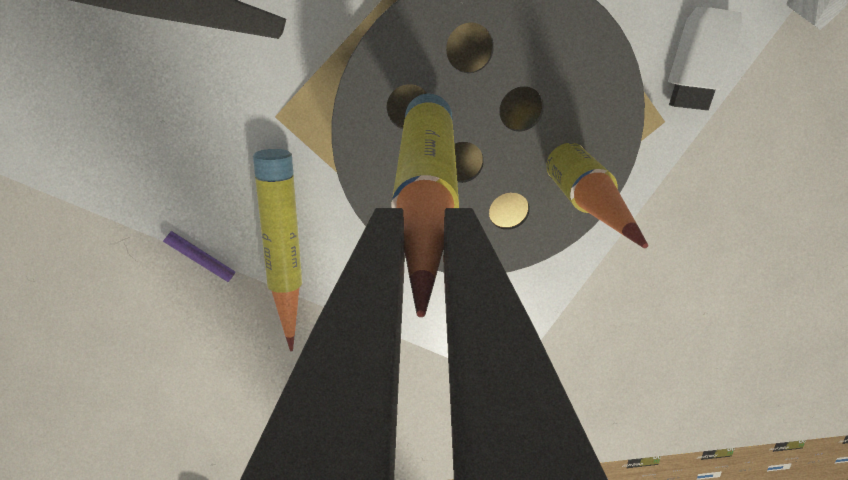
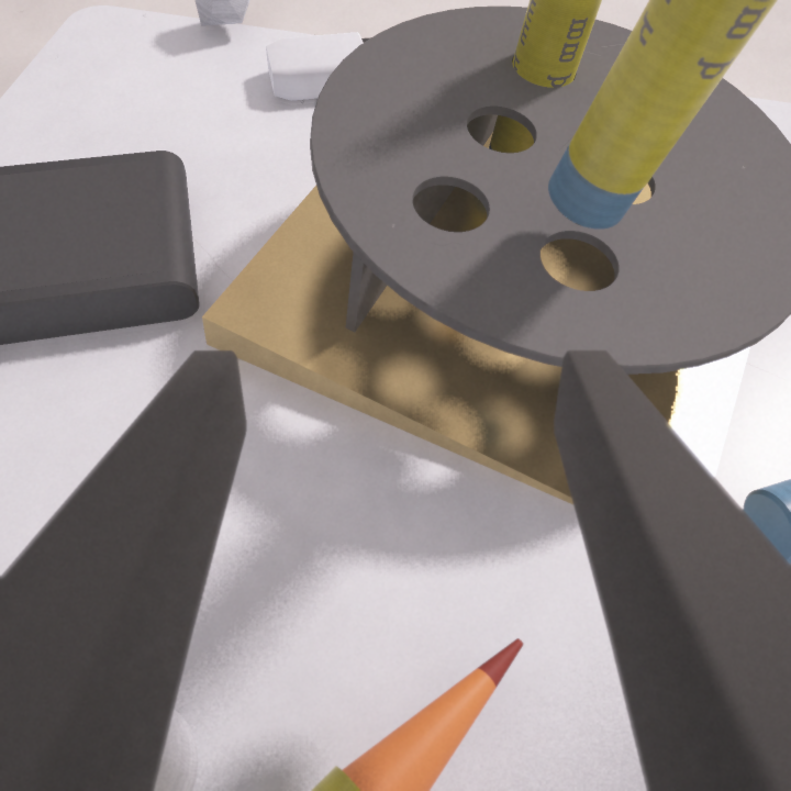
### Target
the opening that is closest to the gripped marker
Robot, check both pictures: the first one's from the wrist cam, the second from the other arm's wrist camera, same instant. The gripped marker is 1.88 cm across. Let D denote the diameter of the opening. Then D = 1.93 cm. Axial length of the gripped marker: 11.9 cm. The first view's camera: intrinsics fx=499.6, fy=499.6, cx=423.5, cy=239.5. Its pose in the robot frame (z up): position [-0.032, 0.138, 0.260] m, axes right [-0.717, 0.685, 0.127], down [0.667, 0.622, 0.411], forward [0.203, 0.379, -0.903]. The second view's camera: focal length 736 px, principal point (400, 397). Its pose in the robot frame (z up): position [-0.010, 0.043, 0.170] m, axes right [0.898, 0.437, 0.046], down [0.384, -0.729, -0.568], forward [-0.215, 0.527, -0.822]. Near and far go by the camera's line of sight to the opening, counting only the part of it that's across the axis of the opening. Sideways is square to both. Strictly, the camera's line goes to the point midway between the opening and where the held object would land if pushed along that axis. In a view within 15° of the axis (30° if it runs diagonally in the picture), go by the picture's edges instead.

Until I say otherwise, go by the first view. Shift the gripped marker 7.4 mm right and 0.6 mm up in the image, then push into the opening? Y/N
No. That move goes the wrong way. Swing the gripped marker's rear end 5° right and 5° up in the image, pivoting on its leading end. Shift the gripped marker 7.4 mm left and 0.6 mm up in the image. Then slide it straight in.
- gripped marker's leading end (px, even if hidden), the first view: (428, 116)
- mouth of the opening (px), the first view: (409, 107)
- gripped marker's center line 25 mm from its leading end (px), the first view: (427, 139)
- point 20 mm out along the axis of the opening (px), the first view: (411, 119)
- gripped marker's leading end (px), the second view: (584, 200)
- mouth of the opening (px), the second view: (579, 260)
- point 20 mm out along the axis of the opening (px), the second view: (610, 196)
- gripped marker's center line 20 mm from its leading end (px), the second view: (627, 132)
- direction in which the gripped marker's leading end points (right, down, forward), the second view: [-0.23, 0.48, 0.85]
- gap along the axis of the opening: 12.0 mm
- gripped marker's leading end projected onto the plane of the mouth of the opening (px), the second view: (568, 237)
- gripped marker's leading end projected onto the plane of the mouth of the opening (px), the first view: (426, 109)
